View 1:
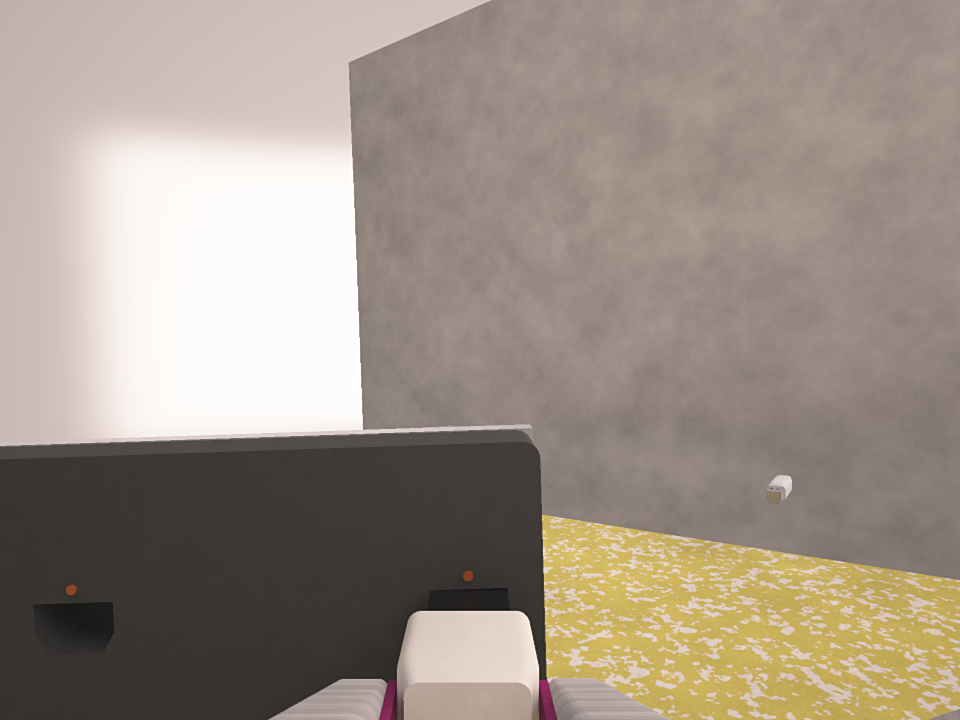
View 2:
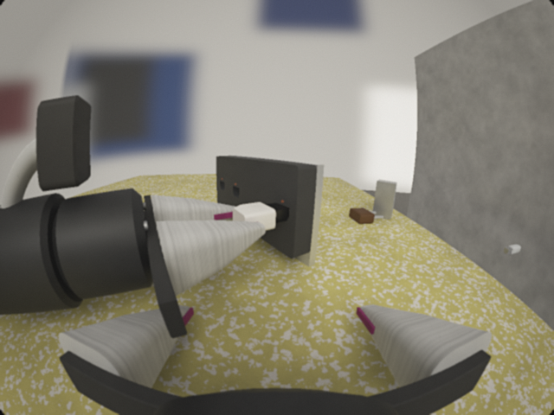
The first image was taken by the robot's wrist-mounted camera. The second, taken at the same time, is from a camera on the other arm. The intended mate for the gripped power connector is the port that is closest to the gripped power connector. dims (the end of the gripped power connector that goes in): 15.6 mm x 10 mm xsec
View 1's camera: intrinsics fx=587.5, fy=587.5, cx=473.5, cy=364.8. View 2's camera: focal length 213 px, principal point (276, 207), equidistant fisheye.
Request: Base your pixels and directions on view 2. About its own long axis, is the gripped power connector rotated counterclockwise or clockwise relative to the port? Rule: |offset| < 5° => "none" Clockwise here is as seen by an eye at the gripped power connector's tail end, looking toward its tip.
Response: none
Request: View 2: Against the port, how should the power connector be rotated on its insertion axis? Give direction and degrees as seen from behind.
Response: Anticlockwise 2°
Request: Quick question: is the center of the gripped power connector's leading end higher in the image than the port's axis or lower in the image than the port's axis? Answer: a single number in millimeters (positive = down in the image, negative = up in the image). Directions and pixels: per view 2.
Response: 0
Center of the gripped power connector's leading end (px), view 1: (468, 614)
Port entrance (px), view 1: (469, 614)
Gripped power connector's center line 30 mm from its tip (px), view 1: (467, 703)
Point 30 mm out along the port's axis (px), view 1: (469, 703)
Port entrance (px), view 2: (282, 212)
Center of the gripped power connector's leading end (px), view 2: (281, 212)
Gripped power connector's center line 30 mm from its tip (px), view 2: (244, 218)
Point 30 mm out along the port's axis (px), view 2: (244, 219)
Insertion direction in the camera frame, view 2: [0.82, -0.14, 0.56]
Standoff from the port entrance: 0 mm
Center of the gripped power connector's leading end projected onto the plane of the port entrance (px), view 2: (282, 212)
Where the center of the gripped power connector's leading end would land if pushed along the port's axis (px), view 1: (468, 613)
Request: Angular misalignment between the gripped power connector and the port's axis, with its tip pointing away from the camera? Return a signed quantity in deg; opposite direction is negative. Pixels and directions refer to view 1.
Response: 0
